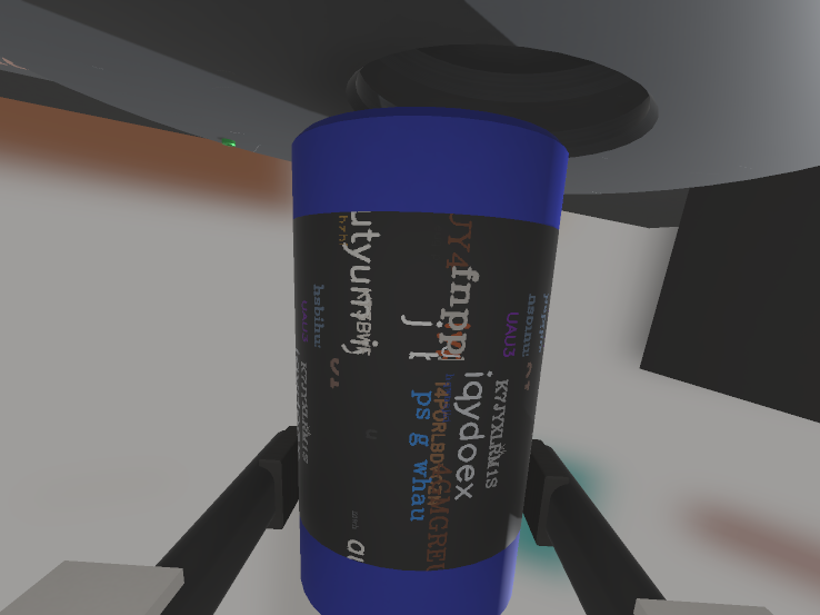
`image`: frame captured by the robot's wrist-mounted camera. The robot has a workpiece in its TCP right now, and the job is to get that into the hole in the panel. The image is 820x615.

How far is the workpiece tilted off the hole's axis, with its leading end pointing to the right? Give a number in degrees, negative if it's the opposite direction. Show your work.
Leading end at (428, 152)
50 mm back along its center line: (417, 360)
If it were straight, that would be at (402, 358)
The difference has a component of 15.4 px to the right
At about 3.73 px/mm, that's 15.4 / 3.73 = 4.1 mm
Its rear end leans asin(4.1 / 50) = 5° that way, so its leading end points to the left
Answer: -5

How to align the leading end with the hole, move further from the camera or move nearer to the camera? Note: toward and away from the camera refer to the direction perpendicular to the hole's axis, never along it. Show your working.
Leading end at (428, 152), hole at (493, 119)
Gap along the axis ≈ 9.2 mm
Pushed straight in, it lands at (434, 108)
Its miss has a component of 3.9 px nearer to the camera
Scale that way ≈ 1.51 px/mm
Offset = 3.9 / 1.51 = 2.6 mm
Answer: Further
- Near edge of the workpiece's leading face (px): (424, 106)
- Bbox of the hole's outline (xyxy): [355, 50, 647, 157]
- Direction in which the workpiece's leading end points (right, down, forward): [0.04, -0.96, -0.27]
